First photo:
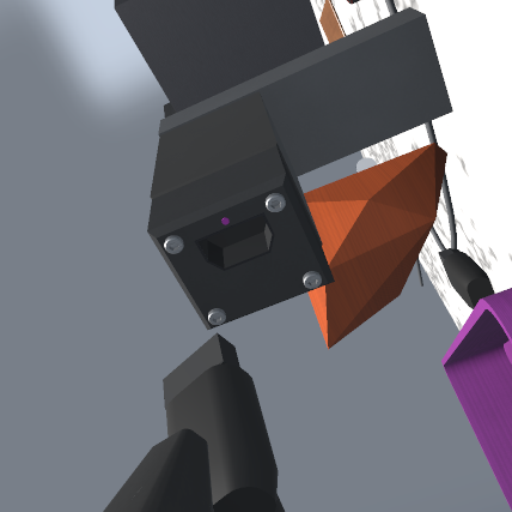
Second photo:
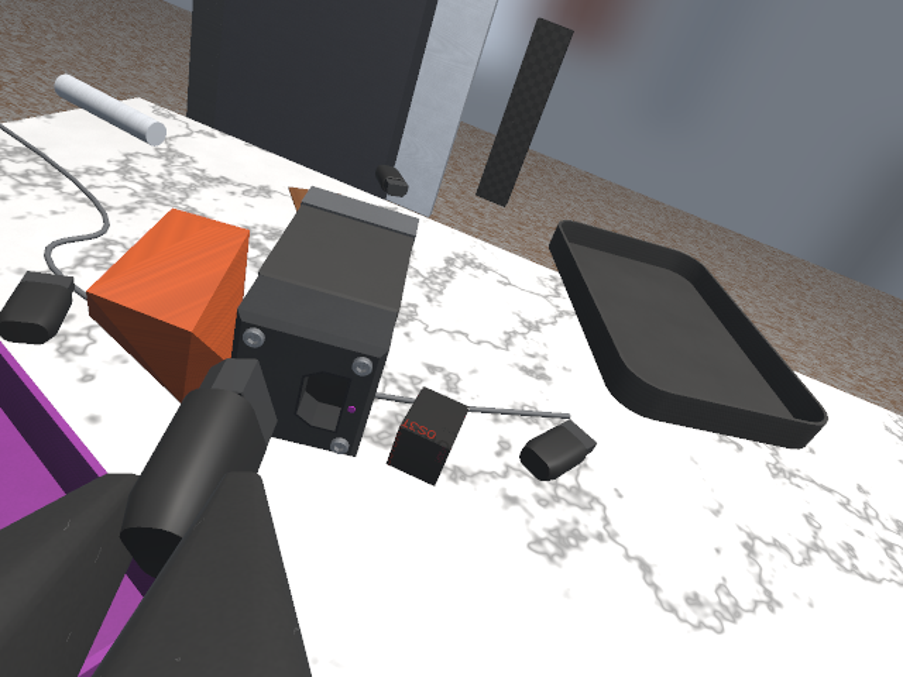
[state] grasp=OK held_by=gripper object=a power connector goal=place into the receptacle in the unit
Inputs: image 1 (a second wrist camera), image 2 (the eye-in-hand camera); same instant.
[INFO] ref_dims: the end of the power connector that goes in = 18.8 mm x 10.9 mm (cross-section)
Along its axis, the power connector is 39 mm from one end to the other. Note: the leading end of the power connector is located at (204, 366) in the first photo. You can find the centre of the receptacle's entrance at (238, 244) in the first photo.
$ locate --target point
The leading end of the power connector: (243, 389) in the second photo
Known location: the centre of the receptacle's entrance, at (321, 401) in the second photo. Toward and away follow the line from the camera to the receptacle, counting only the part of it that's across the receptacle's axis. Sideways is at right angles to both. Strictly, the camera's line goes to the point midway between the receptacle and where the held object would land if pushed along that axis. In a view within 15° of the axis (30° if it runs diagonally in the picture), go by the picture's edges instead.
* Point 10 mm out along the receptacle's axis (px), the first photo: (240, 266)
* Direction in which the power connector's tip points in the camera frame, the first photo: [-0.14, -0.37, 0.92]
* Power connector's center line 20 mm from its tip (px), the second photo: (208, 464)
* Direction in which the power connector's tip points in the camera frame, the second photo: [0.07, -0.65, 0.76]
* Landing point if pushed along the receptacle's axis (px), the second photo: (272, 333)
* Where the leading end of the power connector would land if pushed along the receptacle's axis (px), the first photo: (203, 307)
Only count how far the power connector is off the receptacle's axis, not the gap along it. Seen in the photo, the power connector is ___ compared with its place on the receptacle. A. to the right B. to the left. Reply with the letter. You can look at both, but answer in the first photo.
B
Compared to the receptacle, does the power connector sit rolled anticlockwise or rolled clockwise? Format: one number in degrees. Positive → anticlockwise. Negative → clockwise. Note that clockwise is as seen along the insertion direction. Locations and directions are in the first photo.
18
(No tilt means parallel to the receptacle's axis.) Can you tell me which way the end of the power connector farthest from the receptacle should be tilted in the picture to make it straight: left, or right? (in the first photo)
Left
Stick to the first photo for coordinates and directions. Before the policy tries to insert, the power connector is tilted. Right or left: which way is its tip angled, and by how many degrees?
Left, 6 degrees
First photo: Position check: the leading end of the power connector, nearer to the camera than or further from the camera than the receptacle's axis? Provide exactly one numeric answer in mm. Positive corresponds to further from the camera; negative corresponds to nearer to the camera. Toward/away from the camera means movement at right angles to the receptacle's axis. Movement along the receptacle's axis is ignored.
20.9
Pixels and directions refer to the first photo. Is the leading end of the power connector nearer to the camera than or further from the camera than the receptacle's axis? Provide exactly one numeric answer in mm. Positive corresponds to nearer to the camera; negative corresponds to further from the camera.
-20.9
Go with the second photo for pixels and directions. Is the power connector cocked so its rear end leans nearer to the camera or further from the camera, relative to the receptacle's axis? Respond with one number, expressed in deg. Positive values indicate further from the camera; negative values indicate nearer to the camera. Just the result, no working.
7
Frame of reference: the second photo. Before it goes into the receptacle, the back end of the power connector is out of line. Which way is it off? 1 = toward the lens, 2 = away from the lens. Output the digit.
2
